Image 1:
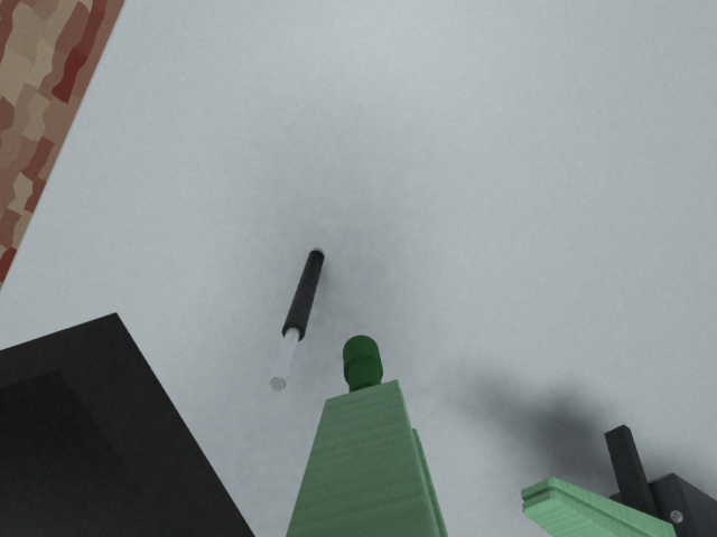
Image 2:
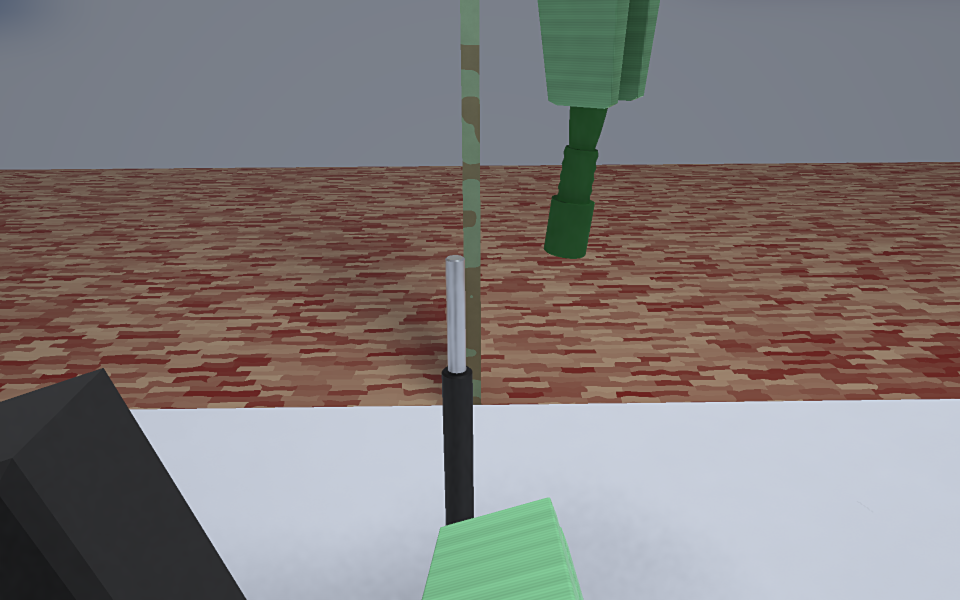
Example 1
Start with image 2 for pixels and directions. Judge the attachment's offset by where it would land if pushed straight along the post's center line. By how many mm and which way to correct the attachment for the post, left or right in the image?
31.5 mm left
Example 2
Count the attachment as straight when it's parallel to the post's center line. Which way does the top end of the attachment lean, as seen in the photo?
Right
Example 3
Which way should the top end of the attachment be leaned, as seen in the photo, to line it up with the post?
Left
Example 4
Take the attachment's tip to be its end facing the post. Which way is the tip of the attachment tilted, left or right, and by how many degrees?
Left, 7 degrees
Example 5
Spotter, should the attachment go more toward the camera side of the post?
No
